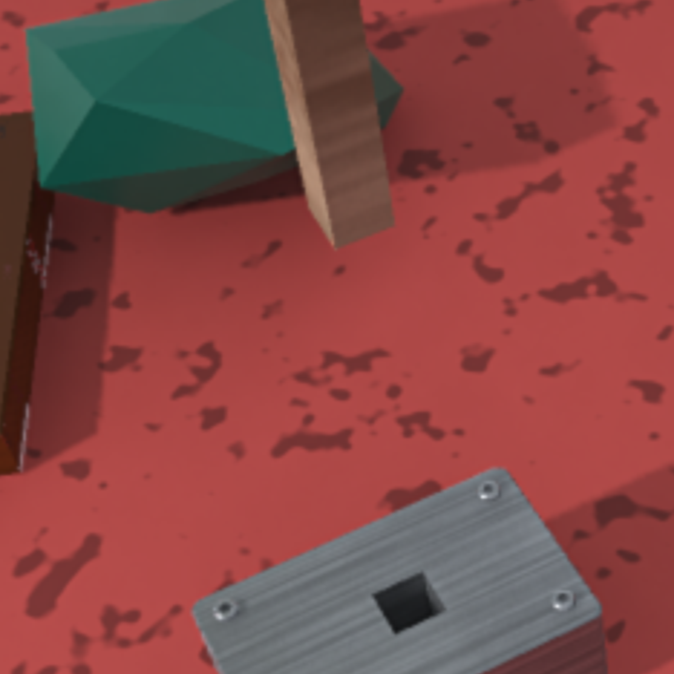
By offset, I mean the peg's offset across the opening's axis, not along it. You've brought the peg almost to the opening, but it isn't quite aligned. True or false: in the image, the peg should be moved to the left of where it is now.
True
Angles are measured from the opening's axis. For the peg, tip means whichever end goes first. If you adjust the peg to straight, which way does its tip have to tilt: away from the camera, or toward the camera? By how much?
Toward the camera, 5 degrees
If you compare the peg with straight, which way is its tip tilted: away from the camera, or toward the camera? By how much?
Away from the camera, 5 degrees
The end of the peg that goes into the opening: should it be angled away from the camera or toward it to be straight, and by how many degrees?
Toward the camera, 5°
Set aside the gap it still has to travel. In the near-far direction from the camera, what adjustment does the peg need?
Move it nearer the camera.
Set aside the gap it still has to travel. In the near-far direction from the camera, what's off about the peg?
It's too far from the camera.
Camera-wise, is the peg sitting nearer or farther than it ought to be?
farther
